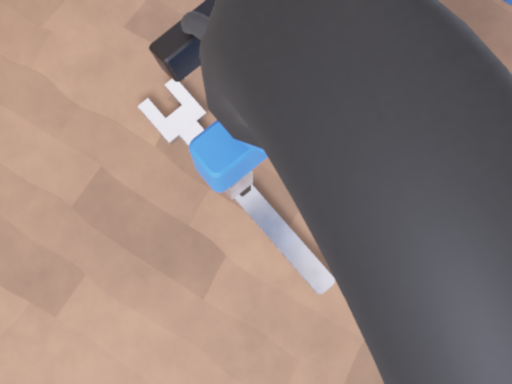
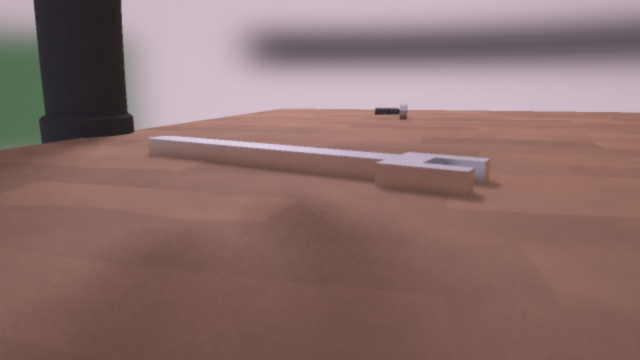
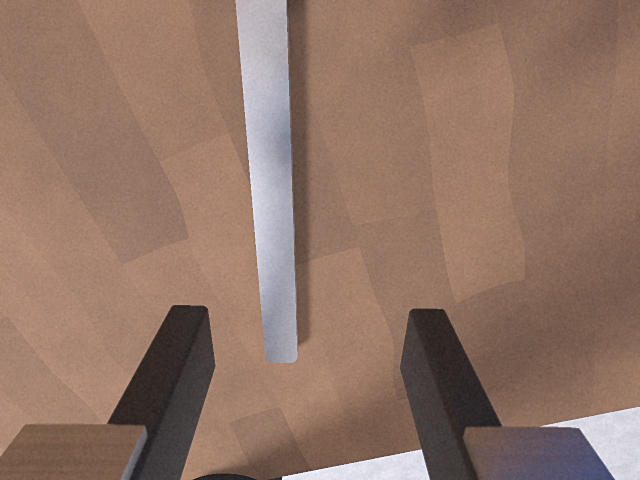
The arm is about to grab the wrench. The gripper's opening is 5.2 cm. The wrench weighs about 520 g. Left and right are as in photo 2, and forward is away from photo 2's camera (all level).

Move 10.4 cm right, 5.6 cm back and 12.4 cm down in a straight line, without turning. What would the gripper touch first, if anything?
The wrench
